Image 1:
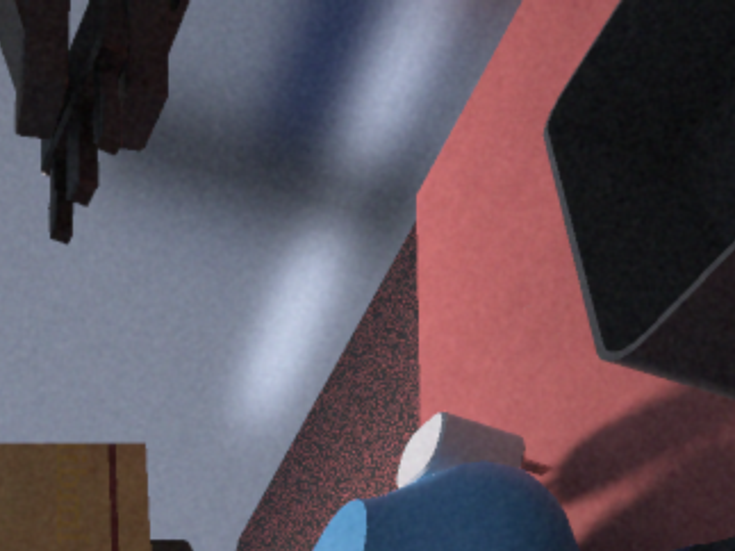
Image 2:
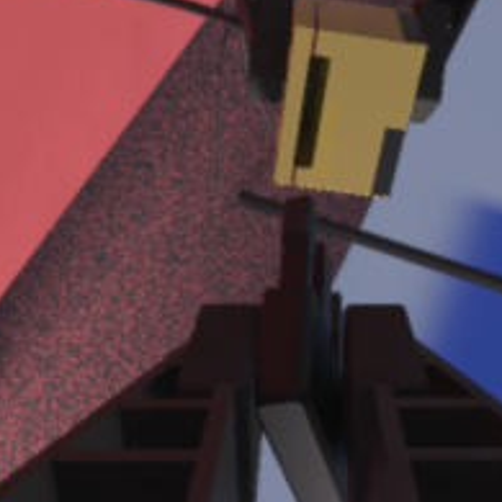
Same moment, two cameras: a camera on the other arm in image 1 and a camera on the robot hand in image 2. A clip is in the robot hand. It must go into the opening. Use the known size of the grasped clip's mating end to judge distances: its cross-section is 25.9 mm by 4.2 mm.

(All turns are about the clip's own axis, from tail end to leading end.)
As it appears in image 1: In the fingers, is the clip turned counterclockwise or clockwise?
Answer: Clockwise
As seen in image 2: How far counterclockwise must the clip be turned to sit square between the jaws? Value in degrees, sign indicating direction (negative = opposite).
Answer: -14
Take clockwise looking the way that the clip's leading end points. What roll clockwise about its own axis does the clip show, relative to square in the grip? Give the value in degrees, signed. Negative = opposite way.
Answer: -14
